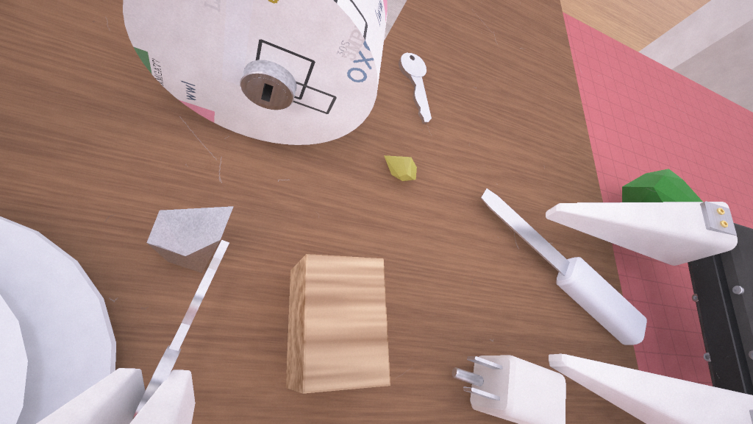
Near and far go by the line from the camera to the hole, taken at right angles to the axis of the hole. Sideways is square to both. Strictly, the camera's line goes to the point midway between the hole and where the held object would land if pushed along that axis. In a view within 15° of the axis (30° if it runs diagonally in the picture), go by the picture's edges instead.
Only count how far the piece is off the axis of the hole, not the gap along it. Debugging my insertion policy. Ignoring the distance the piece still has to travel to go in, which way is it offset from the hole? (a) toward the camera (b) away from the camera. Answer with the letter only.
b

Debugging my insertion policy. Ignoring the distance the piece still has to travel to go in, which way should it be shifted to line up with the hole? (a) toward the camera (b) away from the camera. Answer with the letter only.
a

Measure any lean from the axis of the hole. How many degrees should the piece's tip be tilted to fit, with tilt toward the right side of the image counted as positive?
-8.6°
